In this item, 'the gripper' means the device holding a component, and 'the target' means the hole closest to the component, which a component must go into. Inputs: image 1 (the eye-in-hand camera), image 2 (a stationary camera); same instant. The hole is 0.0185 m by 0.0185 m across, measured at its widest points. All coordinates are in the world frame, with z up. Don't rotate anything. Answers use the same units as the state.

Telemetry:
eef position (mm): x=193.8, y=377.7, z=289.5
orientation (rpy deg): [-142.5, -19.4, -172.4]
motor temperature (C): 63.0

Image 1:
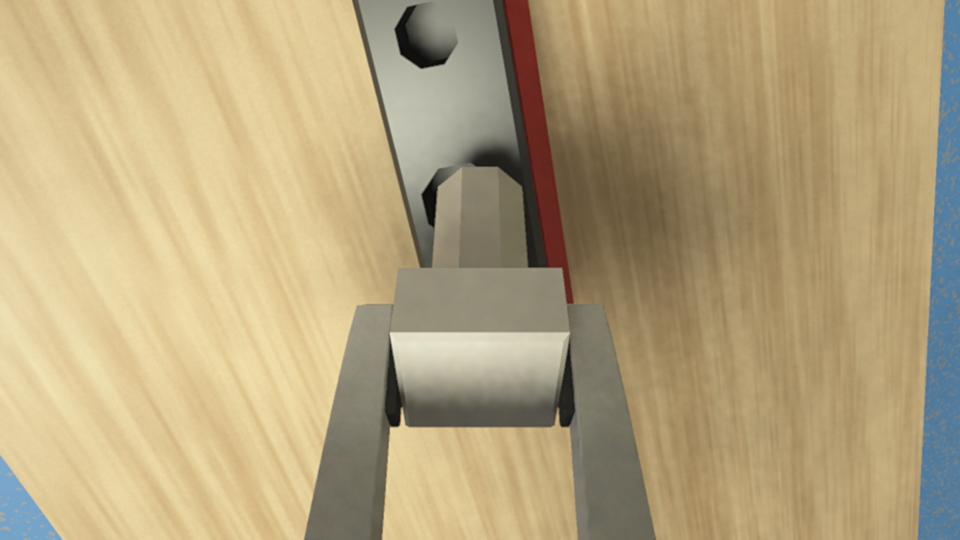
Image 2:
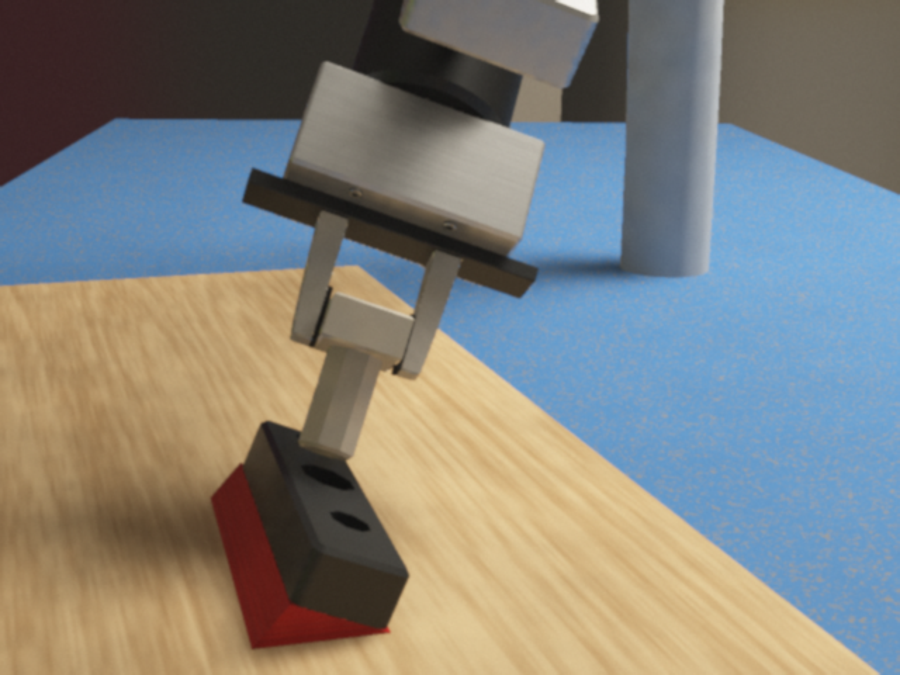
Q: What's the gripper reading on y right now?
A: 377.7 mm
